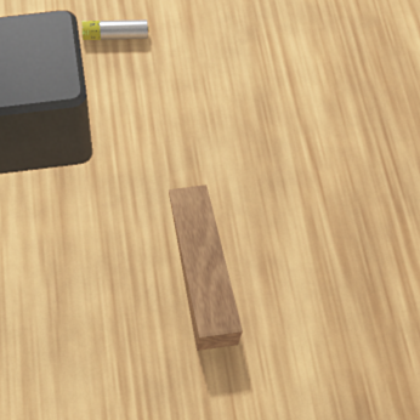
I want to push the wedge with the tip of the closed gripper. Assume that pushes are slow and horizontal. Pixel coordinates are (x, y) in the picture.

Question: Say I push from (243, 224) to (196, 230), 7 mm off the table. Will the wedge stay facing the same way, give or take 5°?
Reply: No
